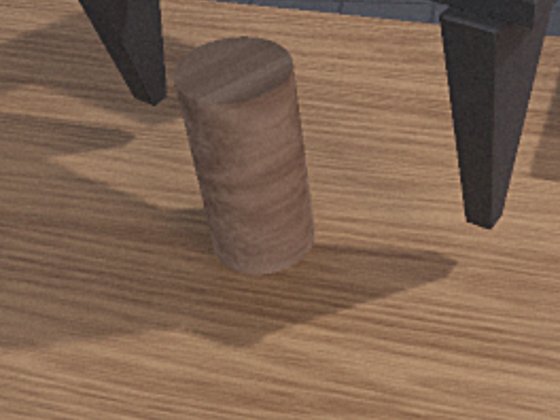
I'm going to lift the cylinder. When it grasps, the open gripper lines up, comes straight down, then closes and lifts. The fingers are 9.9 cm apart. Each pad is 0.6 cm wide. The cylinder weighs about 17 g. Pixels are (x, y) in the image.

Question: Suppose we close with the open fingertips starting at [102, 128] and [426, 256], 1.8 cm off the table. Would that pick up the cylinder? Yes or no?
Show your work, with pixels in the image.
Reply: Way in: clear.
The fingers overlap it by 3.5 cm from their tips.
Width at the pads: 2.5 cm
Once gripped, the pads press on it head-on.
Weight: about 17 g
Center of mass: [250, 159], 0.1 cm horizontally from the middle of where it's gripped
The pads can hold that.
Answer: Yes
